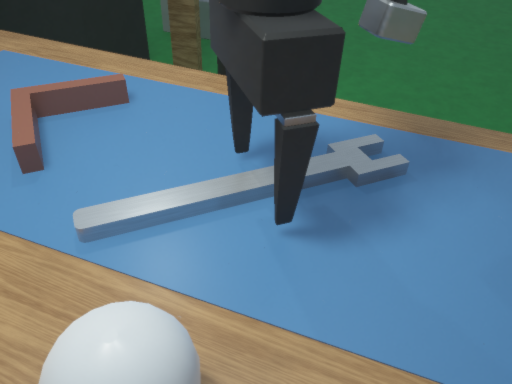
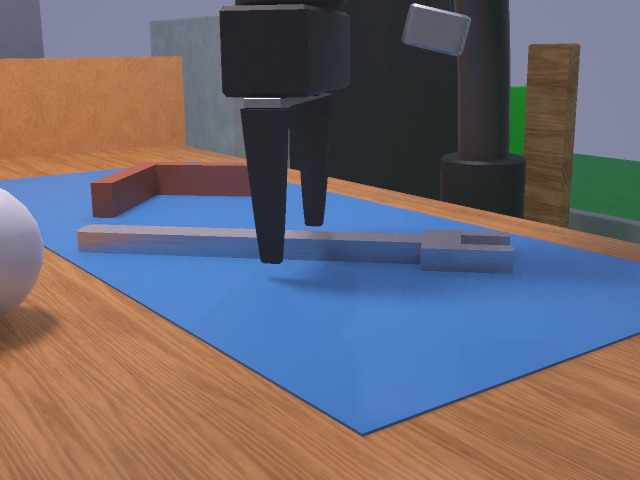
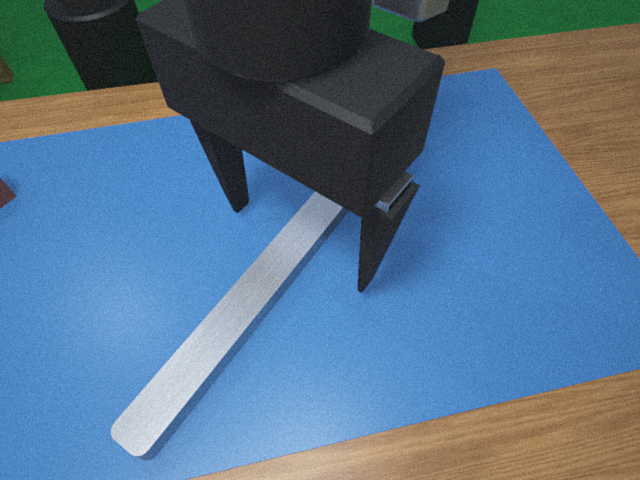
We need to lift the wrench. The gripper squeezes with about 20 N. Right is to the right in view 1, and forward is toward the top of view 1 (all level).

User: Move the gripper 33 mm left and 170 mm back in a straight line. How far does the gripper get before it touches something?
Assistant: About 45 mm
